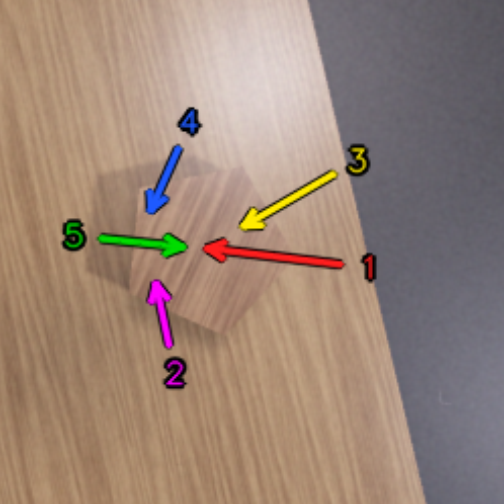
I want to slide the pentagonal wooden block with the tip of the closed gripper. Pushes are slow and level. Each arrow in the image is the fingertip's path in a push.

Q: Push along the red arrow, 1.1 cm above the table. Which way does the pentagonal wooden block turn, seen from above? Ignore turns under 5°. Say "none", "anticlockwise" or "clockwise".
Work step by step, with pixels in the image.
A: The push goes from [340, 264] to [207, 248].
In the image, it goes mostly left.
The center of mass is at [205, 248].
The push's line passes through the center of mass.
Pushing left, through the center of mass, slides it with almost no turn.
Answer: none
